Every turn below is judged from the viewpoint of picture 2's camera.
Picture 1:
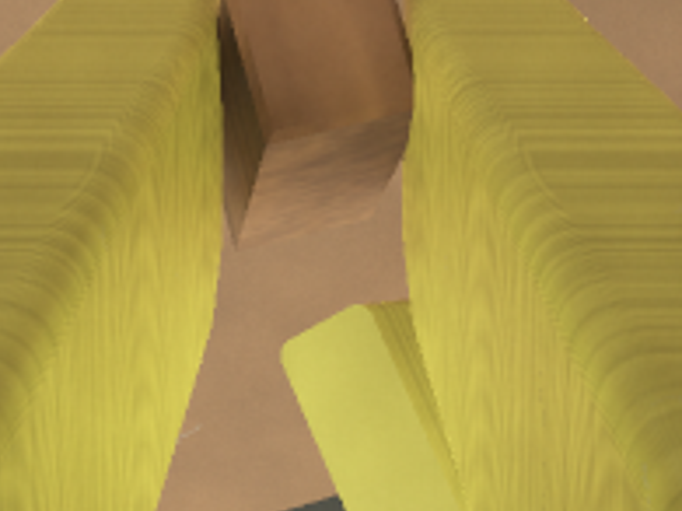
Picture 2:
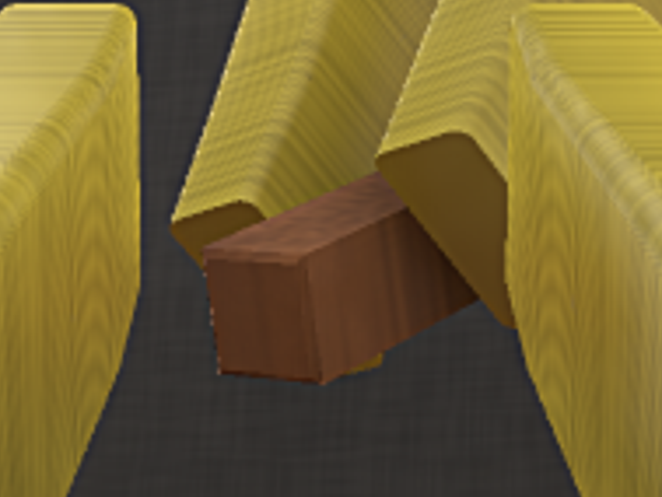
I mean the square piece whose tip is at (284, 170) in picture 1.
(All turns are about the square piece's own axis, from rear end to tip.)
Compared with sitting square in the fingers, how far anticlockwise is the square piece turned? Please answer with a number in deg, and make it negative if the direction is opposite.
-15.4

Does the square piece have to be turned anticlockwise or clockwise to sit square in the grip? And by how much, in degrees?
anticlockwise, 15.4°
